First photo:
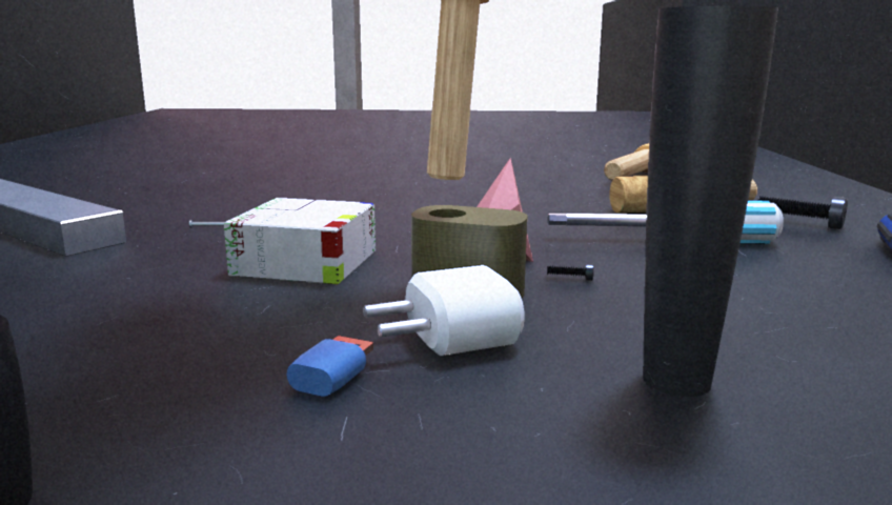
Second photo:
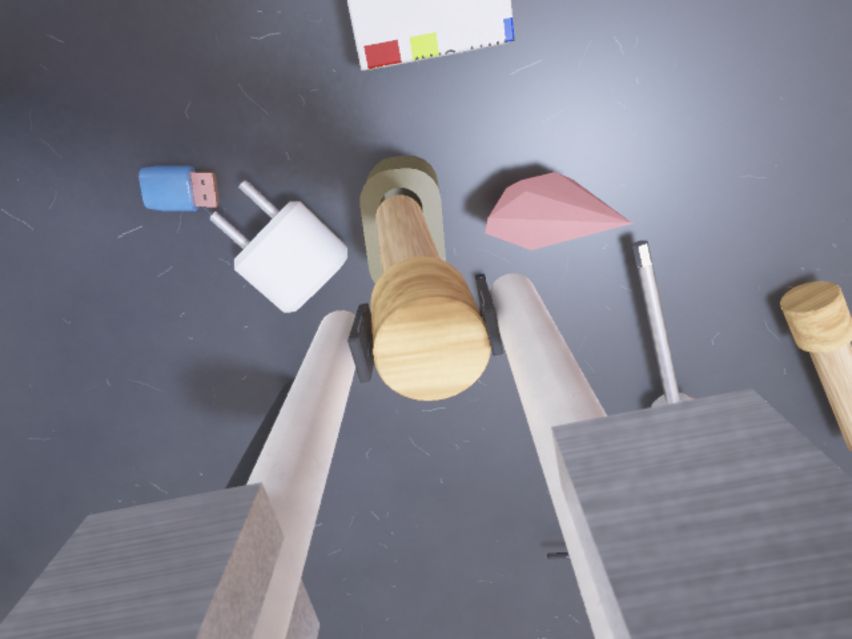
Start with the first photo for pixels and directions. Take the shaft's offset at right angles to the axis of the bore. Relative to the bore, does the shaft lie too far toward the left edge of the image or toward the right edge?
It lies too far toward the left edge.

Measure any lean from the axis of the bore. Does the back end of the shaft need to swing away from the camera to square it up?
No

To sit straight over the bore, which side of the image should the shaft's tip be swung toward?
Right

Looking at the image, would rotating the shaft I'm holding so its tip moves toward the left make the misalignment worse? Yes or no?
Yes
